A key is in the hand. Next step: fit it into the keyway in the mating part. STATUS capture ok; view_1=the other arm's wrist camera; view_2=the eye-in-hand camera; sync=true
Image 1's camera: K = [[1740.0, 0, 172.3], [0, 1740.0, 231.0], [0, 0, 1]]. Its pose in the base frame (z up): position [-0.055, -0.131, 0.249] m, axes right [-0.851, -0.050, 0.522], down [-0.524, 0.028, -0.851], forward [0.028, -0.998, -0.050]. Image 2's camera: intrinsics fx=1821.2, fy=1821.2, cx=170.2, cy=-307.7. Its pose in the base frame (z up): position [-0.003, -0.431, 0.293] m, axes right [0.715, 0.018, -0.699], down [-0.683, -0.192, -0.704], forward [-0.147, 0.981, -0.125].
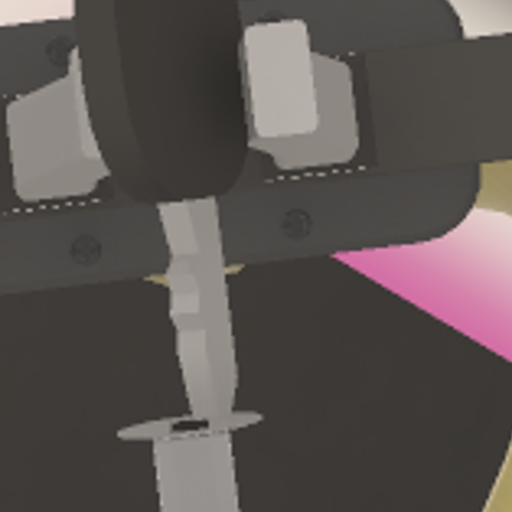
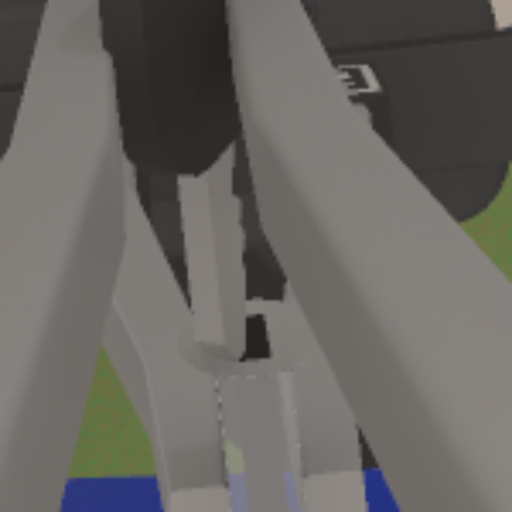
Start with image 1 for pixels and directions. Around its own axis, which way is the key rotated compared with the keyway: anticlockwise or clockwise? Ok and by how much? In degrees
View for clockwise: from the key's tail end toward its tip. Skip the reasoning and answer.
clockwise, 26°
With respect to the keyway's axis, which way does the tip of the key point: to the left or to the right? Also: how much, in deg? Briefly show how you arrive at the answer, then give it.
Tip at x=212, y=417
30 mm back along its center line: x=171, y=81
If it were straight, that would be at x=171, y=81
The difference has a component of 0.0 px to the left
At about 11.31 px/mm, that's 0.0 / 11.31 = 0.0 mm
Its tail end leans asin(0.0 / 30) = 0° that way
Final answer: 0°
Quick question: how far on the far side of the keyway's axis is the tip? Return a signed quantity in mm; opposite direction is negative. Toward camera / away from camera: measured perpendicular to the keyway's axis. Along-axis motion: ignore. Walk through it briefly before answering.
Image 1: tip at x=212, y=417, keyway at x=189, y=425
Image 2: tip at x=227, y=353, keyway at x=249, y=337
Let g be the gap along the axis, d the offset away from image 1's camera, and s the offset to the right in image 1
s ≈ 2.1 mm
In image 1 it looks 0.5 mm out along the axis: 0.99 g + 0.13 d = 0.5
In image 2 it looks -1.1 mm out along the axis: 0.86 g - 0.51 d - 0.01 s = -1.1
Solving: g = 0.2 mm, d = 2.4 mm
Final answer: 2.4
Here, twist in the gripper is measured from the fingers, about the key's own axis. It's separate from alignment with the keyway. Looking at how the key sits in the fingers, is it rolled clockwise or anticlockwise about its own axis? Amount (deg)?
clockwise, 26°
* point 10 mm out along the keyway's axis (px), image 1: x=175, y=312
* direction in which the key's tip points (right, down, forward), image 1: [0.12, 0.99, 0.02]
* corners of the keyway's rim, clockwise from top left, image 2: x=228, y=317, x=264, y=313, x=271, y=358, x=234, y=362
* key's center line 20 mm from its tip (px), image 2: x=205, y=141
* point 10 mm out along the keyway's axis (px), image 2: x=239, y=234
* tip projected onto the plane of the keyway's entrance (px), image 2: x=228, y=354
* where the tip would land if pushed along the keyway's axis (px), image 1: x=212, y=419
